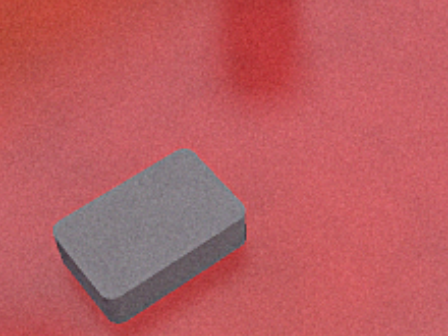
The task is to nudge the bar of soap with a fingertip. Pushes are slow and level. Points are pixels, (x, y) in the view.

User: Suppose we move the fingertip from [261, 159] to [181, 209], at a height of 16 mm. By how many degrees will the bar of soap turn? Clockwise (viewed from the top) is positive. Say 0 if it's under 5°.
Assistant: 0
